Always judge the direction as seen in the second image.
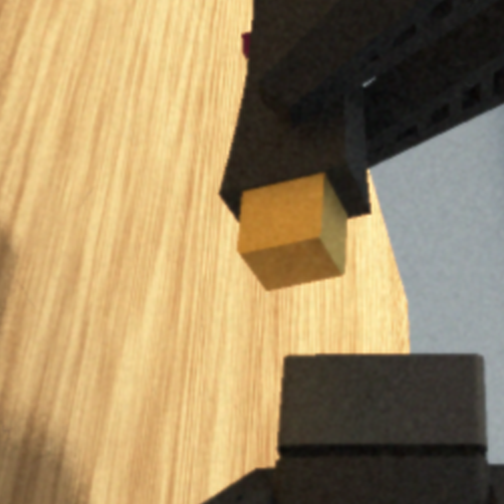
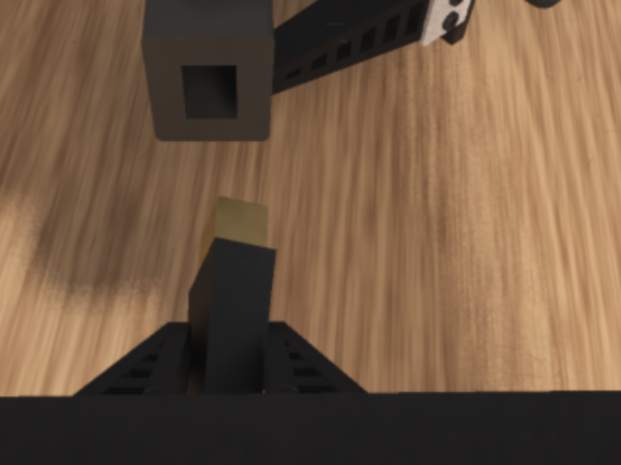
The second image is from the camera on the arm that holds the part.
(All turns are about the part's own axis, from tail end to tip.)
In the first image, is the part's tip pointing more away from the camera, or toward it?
toward
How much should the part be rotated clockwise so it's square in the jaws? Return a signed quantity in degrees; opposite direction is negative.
-16.1
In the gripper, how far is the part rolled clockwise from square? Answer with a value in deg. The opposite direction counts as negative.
16.1
